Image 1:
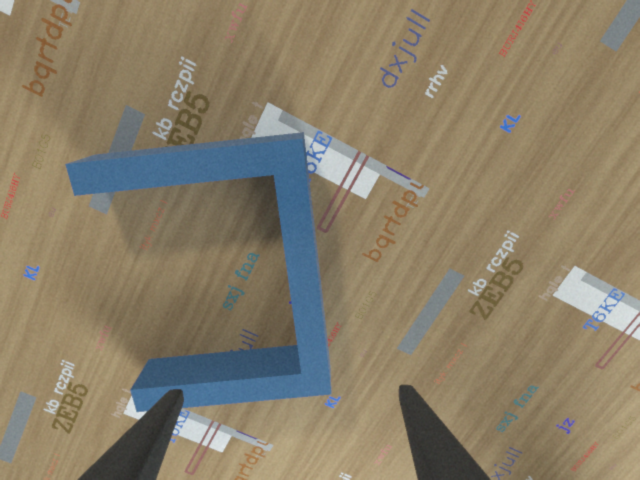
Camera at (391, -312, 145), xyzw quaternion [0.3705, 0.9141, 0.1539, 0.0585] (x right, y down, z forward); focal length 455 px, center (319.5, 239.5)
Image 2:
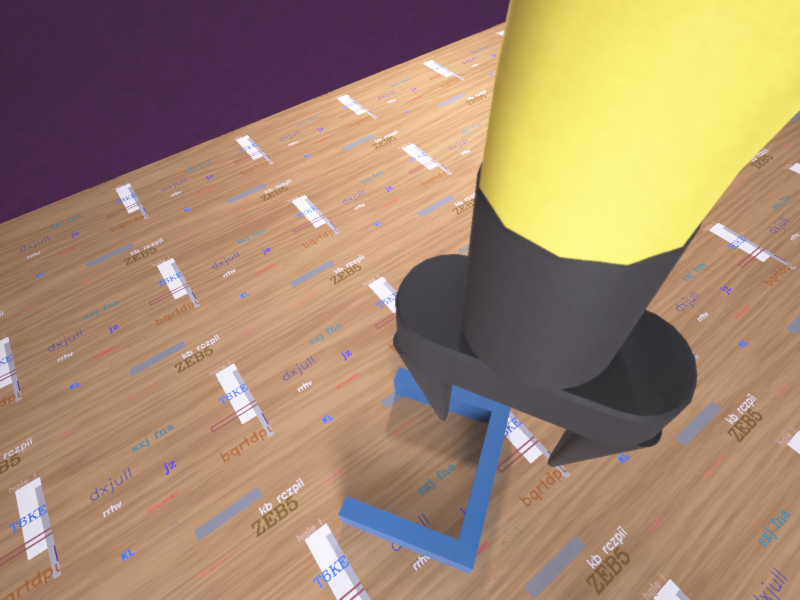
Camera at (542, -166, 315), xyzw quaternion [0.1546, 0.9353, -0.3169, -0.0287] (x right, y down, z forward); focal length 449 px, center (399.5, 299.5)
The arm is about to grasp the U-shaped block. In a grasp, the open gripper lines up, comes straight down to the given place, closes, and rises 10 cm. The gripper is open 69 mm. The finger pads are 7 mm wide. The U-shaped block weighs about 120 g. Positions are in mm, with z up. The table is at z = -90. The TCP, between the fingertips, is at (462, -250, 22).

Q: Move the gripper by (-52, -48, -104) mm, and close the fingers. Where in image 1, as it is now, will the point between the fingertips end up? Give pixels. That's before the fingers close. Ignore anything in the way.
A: (307, 133)

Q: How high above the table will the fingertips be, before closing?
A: 9 mm

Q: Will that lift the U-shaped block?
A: No.

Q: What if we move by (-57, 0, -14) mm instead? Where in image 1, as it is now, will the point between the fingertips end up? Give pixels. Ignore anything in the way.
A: (417, 263)

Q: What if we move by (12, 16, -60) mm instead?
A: (303, 346)

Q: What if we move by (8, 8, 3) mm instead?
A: (290, 428)

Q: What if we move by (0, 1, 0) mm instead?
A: (293, 395)

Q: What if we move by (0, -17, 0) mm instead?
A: (252, 361)

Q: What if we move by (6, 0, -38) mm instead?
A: (285, 342)

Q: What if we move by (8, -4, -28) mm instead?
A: (272, 352)

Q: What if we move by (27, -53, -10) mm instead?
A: (119, 326)
